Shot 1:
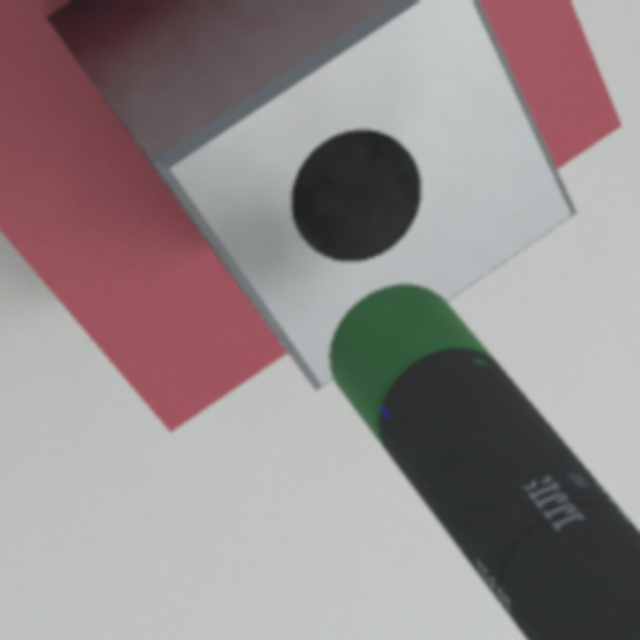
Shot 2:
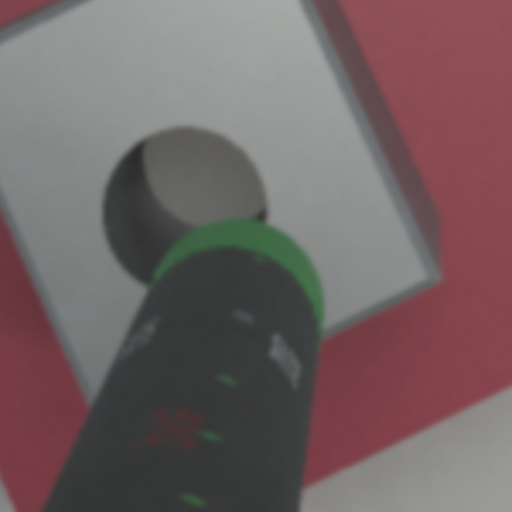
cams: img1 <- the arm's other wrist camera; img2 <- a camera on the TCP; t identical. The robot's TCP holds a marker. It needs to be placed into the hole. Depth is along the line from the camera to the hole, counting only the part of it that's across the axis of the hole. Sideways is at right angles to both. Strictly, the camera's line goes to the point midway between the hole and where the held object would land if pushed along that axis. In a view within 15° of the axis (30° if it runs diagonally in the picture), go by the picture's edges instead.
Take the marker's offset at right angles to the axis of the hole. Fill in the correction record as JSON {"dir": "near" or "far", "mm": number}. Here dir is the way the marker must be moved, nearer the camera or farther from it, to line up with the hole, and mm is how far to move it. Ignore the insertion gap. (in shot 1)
{"dir": "near", "mm": 3}
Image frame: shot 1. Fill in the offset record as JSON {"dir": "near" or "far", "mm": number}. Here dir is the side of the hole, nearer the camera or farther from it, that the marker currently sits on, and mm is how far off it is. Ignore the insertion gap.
{"dir": "far", "mm": 3}
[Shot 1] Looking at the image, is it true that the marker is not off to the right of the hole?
Yes
